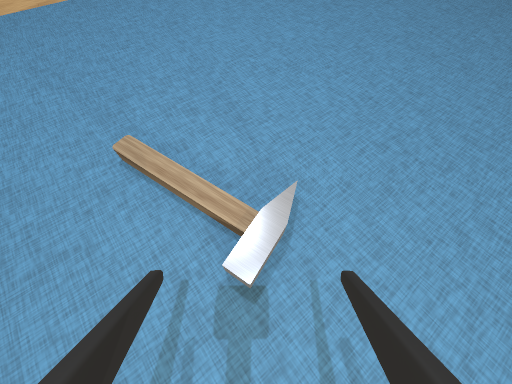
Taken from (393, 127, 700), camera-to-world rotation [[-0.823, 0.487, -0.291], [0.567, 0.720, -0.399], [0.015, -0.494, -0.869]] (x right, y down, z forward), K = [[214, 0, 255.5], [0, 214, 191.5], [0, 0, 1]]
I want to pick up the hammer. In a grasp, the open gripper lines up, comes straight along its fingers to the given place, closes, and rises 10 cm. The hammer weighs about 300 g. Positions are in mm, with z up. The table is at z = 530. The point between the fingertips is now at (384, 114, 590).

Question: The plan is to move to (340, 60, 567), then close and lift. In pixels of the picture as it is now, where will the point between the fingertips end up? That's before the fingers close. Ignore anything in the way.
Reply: (260, 180)

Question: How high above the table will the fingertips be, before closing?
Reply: 37 mm

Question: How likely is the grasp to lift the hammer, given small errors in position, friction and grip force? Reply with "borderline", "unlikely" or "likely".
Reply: unlikely
